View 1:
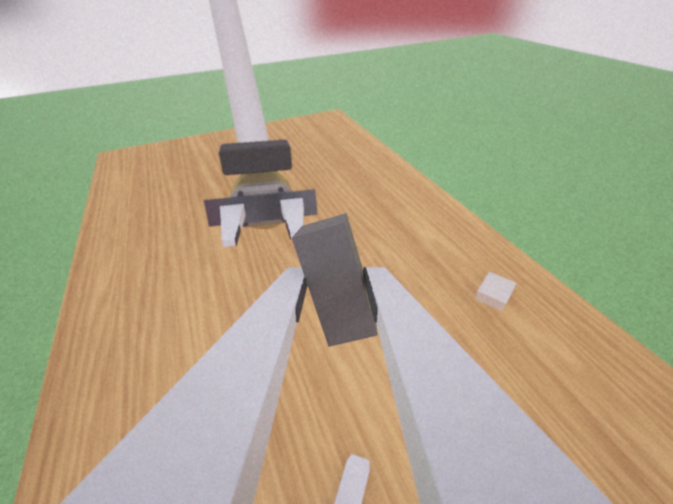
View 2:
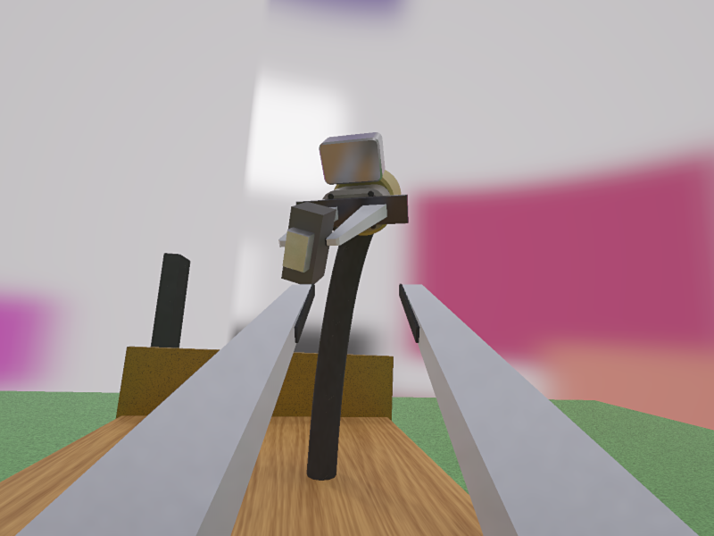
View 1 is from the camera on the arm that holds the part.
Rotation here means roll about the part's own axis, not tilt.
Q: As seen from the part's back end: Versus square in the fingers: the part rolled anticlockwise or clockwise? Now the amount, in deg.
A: anticlockwise, 16.7 degrees
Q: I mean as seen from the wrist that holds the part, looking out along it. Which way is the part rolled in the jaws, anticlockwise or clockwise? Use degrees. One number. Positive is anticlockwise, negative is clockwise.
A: 16.7
